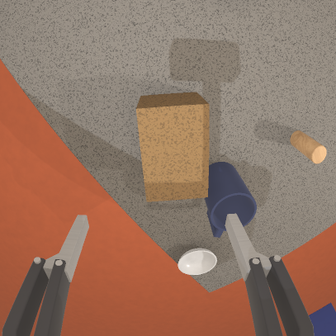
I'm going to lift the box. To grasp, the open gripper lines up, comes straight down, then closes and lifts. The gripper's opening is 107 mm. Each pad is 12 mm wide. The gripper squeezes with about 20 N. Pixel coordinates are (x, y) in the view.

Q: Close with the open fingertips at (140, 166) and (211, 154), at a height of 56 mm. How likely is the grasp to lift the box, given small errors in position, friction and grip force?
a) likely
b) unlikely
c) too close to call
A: a
